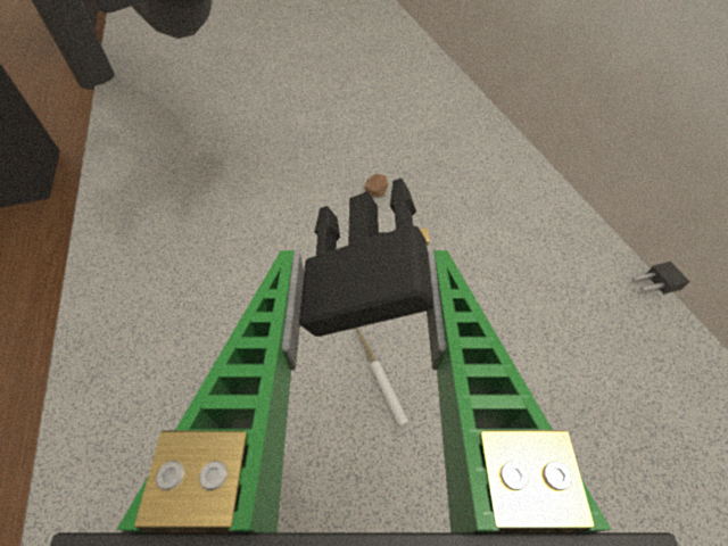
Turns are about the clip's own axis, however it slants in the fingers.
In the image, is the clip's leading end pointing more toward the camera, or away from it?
away
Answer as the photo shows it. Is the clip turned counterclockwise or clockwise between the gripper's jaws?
counterclockwise
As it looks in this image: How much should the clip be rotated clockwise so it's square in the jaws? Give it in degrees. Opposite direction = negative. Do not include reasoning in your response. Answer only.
27
